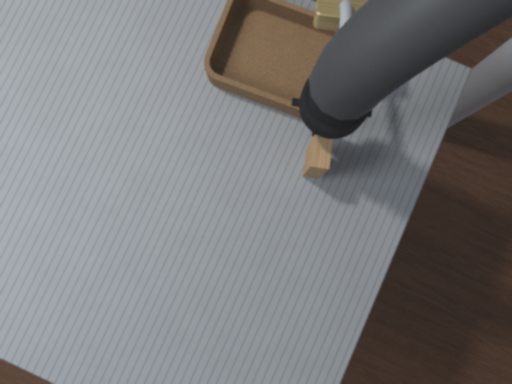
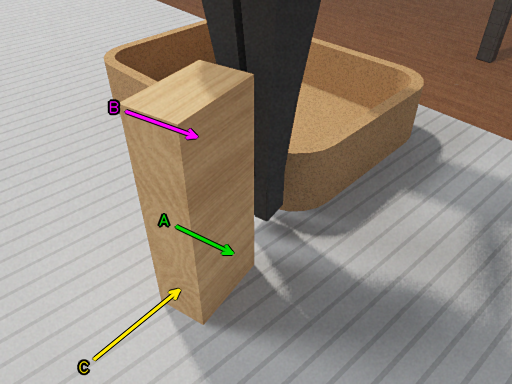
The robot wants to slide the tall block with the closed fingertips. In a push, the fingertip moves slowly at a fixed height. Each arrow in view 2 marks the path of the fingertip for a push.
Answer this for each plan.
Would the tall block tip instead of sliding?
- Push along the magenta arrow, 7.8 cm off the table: Yes.
